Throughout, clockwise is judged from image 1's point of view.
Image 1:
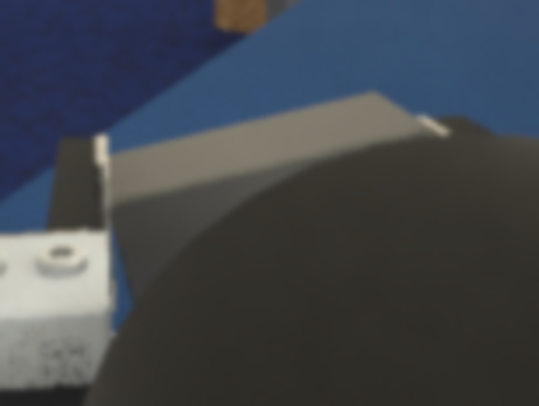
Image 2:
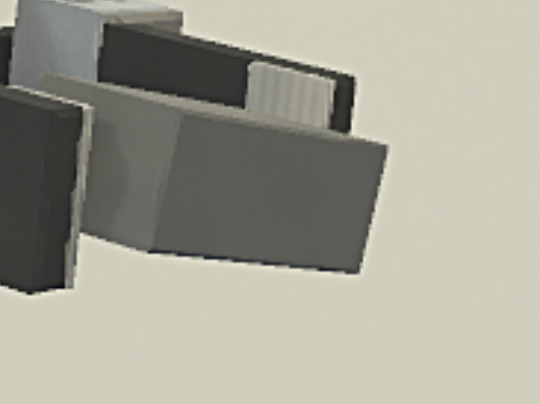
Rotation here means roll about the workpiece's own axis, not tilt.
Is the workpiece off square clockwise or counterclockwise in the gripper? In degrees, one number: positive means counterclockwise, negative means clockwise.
10
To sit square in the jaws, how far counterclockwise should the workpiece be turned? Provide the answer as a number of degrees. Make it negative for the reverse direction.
-10
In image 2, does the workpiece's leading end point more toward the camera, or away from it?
toward
